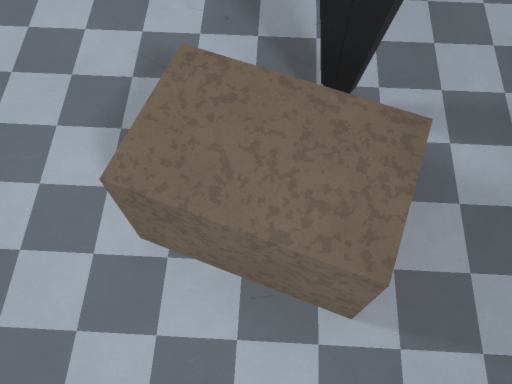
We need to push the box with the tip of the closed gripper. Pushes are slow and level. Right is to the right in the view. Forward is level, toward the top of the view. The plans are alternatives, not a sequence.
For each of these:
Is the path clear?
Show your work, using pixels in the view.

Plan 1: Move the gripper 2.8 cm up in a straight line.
Path of the gripper's tip: (337, 87) to (348, 43)
Height above the table: 1.7 cm to 4.5 cm
Nothing is in the way.
Answer: Yes.

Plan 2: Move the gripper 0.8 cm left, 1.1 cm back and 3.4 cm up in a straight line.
Path of the gripper's tip: (337, 87) to (333, 53)
Height above the table: 1.7 cm to 5.2 cm
Nothing is in the way.
Answer: Yes.
